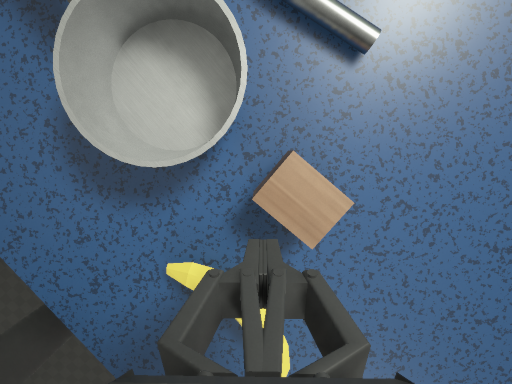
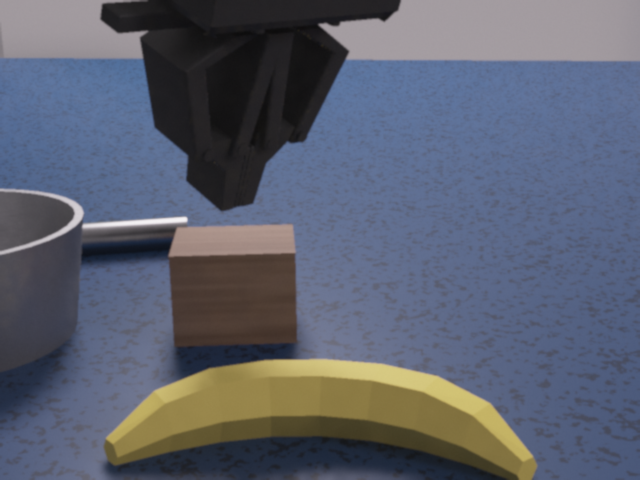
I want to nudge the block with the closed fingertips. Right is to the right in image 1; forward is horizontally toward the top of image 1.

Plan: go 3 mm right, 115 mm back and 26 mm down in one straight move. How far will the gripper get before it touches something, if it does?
All the way
